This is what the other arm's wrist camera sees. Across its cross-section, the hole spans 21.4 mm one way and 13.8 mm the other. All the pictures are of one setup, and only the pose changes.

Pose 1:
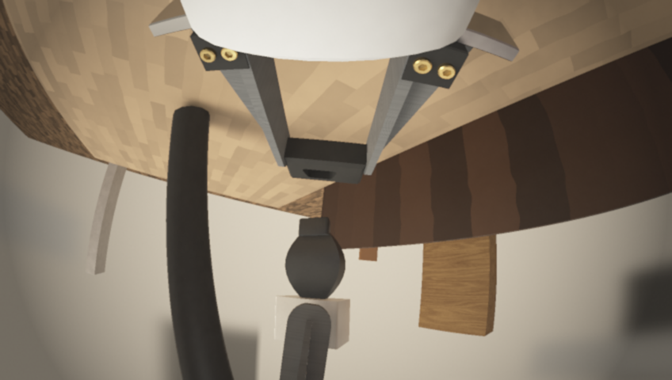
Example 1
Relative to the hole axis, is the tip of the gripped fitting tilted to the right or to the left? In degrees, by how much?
Left, 3.1°

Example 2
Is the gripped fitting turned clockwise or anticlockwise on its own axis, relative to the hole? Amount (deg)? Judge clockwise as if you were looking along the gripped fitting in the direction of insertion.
Anticlockwise, 22.3°

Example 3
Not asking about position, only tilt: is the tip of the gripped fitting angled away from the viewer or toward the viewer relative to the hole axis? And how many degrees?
Away, 3.2°

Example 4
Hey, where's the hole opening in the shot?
(319, 174)

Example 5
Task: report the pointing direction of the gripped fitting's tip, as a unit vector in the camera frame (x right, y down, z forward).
[0.03, -0.93, 0.37]

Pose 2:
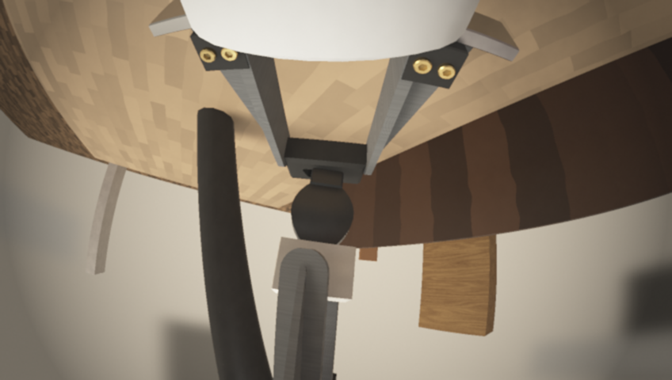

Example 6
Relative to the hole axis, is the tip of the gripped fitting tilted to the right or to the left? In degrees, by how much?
Right, 1.8°

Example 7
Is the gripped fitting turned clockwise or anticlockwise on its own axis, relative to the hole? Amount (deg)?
Clockwise, 3.8°

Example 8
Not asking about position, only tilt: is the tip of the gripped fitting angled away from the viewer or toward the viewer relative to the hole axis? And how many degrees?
Away, 11.8°

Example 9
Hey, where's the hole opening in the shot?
(319, 174)

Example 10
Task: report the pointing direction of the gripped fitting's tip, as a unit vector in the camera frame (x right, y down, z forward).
[0.10, -0.86, 0.51]

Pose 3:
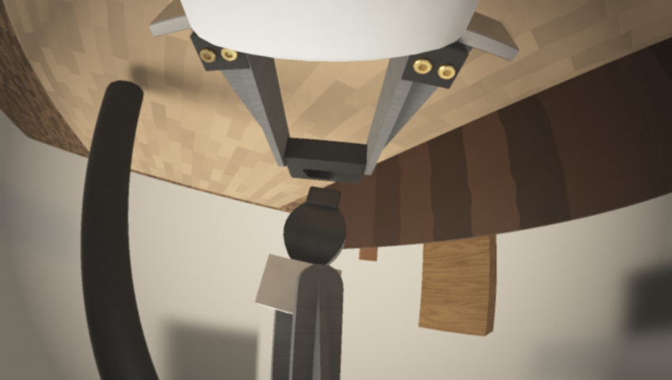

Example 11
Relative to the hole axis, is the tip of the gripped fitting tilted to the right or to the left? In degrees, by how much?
Right, 7.9°

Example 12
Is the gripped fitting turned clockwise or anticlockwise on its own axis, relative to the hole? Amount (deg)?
Anticlockwise, 3.1°

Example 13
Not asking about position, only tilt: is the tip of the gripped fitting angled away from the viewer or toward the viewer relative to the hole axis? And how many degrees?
Away, 12.6°

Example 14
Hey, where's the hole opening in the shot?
(319, 174)

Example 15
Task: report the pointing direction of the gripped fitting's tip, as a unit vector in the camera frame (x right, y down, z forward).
[0.20, -0.83, 0.52]

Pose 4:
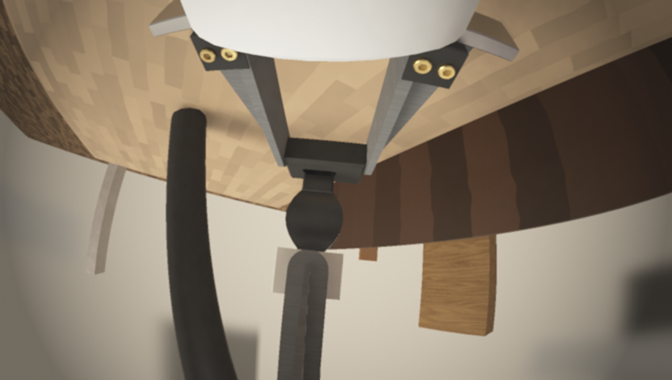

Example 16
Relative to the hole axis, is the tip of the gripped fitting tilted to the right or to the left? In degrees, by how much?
0.0°

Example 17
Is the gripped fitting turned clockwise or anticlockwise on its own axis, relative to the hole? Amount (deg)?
0.0°

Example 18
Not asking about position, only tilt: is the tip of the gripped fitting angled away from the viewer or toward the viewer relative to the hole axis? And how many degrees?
0.0°

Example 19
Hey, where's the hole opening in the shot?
(319, 174)

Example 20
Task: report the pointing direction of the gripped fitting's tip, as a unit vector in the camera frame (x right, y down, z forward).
[0.09, -0.94, 0.32]

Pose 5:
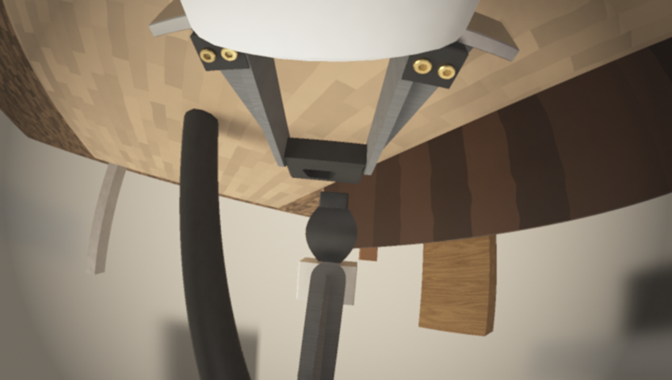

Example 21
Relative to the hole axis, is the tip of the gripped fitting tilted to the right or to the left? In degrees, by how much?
Left, 1.2°

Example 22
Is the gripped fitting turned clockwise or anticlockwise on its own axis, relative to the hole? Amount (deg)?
Anticlockwise, 6.0°

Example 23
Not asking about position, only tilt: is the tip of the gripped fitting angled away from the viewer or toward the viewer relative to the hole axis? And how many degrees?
Toward, 11.0°

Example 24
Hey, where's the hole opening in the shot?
(319, 174)

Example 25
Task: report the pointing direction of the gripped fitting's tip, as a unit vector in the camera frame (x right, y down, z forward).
[0.08, -0.99, 0.13]

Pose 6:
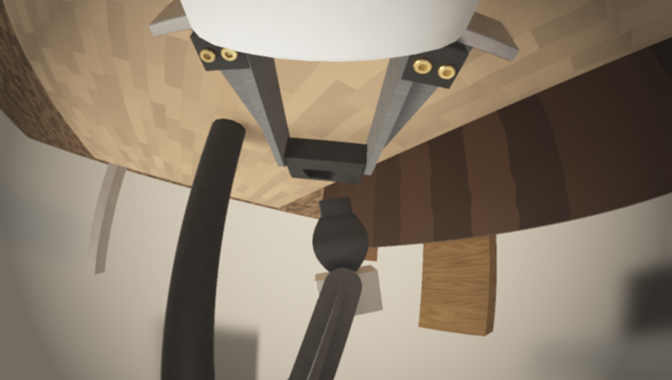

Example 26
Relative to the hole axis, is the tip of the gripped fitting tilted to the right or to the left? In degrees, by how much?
Left, 14.3°

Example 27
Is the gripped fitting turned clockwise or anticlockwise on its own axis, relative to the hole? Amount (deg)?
Clockwise, 1.2°

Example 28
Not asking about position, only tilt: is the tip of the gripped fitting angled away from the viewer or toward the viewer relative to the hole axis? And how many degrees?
Toward, 10.5°

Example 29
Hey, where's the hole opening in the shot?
(319, 174)

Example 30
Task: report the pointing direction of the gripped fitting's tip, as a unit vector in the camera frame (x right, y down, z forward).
[-0.15, -0.98, 0.13]

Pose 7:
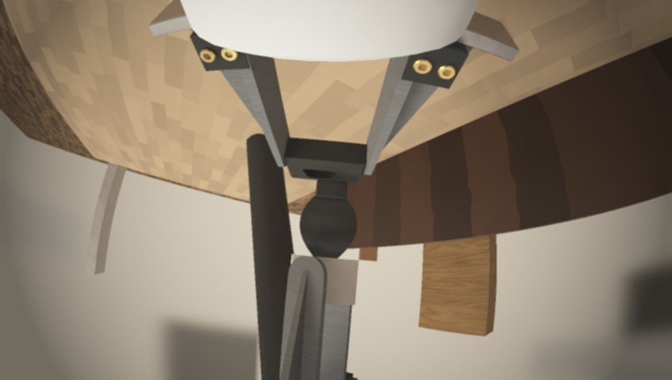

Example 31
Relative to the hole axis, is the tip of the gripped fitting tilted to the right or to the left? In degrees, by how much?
Left, 0.4°

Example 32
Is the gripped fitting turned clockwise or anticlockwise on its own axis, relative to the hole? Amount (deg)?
Clockwise, 0.6°

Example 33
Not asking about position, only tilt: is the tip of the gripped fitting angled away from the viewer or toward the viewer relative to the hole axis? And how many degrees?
Toward, 2.3°

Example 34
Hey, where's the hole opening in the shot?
(319, 174)

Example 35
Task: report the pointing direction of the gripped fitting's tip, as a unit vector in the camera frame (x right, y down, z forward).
[0.08, -0.96, 0.28]

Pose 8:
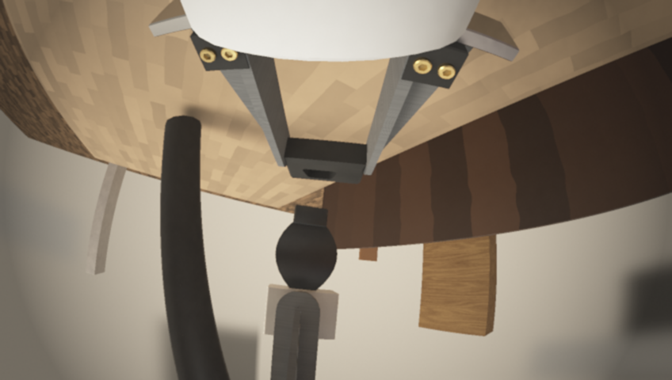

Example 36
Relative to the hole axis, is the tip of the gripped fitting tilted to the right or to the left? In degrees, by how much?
0.0°

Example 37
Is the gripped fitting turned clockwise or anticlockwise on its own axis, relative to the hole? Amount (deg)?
Clockwise, 9.7°

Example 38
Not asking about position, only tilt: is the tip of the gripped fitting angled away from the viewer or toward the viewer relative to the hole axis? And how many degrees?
0.0°

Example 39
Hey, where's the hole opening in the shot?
(319, 174)

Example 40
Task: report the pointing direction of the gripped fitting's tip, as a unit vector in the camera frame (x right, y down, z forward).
[0.09, -0.94, 0.32]
